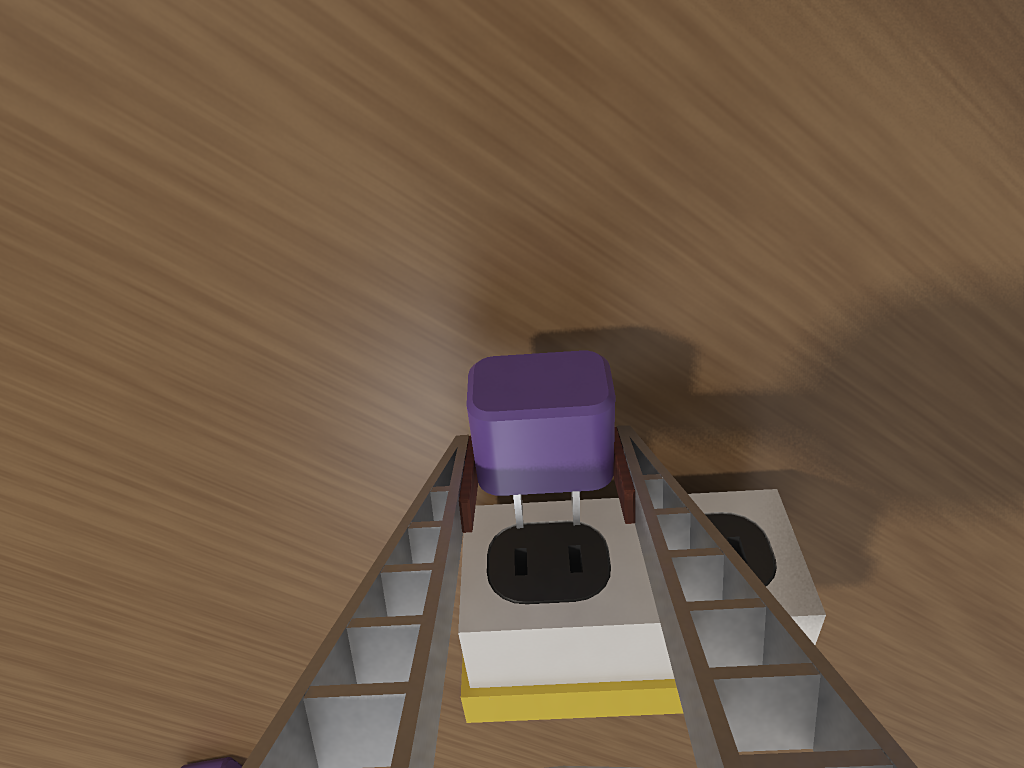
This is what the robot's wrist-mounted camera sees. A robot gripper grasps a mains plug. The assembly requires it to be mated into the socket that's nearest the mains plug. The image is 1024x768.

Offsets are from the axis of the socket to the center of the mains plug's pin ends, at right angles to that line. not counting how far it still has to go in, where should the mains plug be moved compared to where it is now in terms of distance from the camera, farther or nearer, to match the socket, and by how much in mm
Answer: nearer, 3.9 mm
